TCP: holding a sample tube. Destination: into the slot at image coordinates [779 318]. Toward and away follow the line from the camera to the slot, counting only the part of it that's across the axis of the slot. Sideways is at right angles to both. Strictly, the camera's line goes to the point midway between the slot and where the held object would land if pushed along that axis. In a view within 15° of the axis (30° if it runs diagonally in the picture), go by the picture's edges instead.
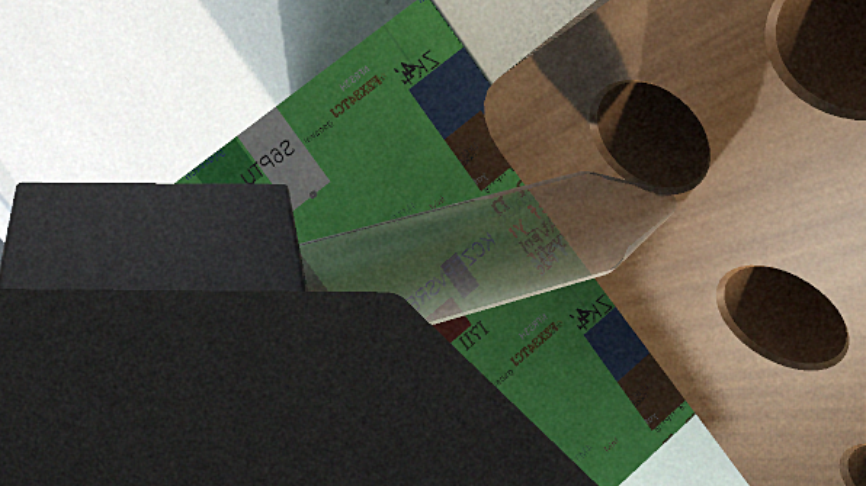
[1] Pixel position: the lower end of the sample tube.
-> x=665, y=202
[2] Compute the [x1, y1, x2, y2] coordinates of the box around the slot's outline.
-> [720, 269, 843, 366]
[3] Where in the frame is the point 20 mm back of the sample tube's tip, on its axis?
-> x=514, y=244
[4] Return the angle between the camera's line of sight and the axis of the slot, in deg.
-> 53
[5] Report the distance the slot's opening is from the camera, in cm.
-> 12.9 cm
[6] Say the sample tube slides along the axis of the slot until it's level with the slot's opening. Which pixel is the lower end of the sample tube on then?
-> x=670, y=199
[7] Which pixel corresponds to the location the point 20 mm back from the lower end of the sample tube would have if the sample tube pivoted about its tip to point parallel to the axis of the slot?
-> x=541, y=310
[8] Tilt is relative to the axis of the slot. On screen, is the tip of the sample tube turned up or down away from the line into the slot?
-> down
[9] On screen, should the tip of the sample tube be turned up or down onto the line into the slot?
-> up
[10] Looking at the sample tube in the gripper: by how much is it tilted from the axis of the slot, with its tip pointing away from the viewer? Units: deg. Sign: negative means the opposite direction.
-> +11
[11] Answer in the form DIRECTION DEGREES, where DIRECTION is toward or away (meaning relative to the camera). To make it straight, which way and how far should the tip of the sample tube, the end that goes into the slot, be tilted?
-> toward 11
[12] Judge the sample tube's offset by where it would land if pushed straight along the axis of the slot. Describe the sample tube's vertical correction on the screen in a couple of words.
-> Move it down
